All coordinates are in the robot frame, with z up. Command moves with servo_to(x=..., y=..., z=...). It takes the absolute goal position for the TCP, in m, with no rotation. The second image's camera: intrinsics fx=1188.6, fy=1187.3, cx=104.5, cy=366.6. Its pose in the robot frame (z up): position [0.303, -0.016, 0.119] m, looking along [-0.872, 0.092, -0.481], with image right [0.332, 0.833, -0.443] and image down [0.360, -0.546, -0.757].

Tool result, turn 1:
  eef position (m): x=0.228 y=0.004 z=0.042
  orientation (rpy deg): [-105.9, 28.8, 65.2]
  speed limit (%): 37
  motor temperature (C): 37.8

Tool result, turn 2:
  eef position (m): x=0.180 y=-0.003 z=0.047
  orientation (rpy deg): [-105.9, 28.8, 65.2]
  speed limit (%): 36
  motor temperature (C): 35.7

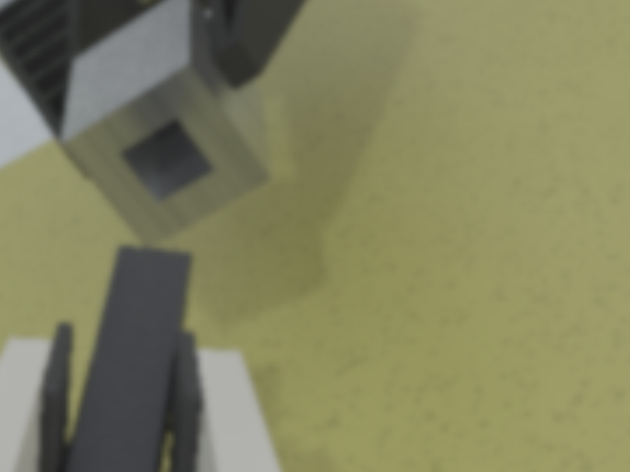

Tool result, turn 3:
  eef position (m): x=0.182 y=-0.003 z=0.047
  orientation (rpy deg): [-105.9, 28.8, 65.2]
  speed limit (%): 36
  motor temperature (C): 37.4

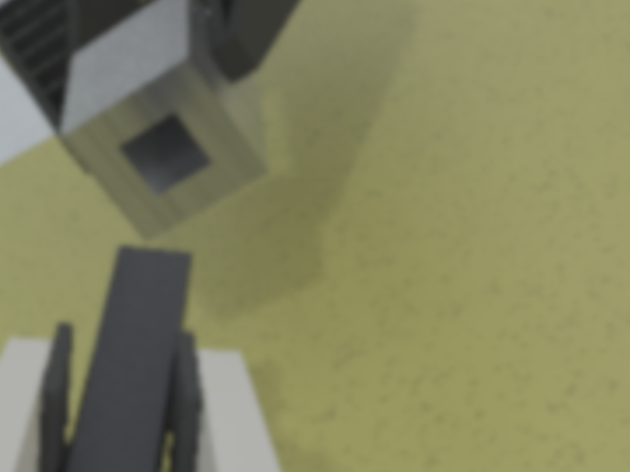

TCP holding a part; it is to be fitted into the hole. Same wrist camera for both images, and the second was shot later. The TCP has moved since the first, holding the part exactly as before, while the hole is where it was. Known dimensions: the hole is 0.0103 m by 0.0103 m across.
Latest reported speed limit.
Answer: 36%
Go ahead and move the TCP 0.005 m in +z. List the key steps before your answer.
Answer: Now at x=0.182 y=-0.003 z=0.047
Move by x=0.000 y=0.000 z=0.005
x: 0.182 + 0.000 = 0.182
y: -0.003 + 0.000 = -0.003
z: 0.047 + 0.005 = 0.052
Answer: servo_to(x=0.182, y=-0.003, z=0.052)
